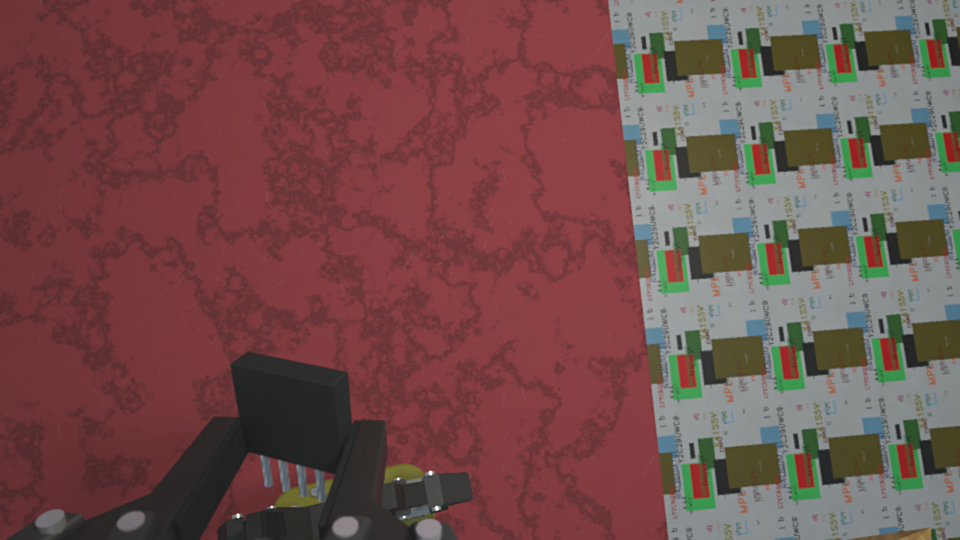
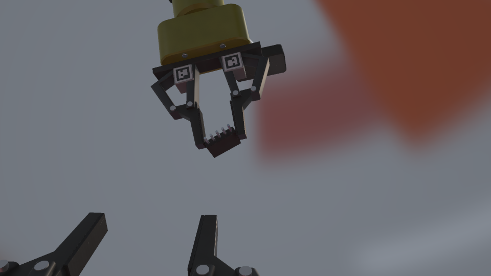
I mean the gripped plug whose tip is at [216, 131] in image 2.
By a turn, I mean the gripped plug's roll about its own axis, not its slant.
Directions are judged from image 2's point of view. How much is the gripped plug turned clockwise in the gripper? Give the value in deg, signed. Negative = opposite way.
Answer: -17

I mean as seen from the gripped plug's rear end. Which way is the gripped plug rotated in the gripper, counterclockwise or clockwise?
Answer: clockwise

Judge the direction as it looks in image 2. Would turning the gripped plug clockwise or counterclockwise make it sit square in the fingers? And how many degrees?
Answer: clockwise, 17 deg

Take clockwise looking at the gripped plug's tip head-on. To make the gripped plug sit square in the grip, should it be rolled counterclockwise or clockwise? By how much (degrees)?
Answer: clockwise, 17 deg
